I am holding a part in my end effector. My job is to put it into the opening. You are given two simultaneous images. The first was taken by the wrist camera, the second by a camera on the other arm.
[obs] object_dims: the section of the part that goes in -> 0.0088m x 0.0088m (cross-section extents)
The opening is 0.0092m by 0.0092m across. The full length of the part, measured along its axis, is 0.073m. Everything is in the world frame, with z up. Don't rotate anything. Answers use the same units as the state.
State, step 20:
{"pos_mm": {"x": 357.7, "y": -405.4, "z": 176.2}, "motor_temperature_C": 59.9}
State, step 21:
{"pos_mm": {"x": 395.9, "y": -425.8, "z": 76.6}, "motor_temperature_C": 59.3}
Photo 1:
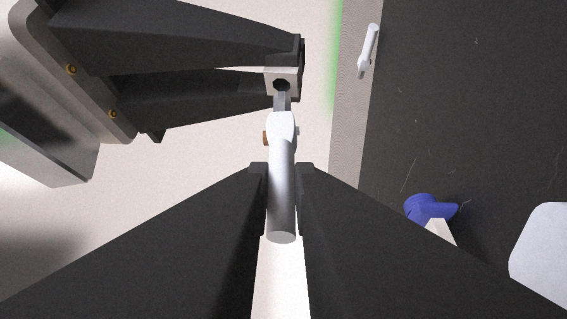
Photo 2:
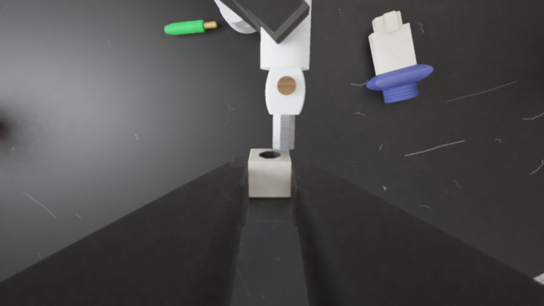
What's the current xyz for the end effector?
{"x": 395.9, "y": -425.8, "z": 76.6}
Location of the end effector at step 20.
{"x": 357.7, "y": -405.4, "z": 176.2}
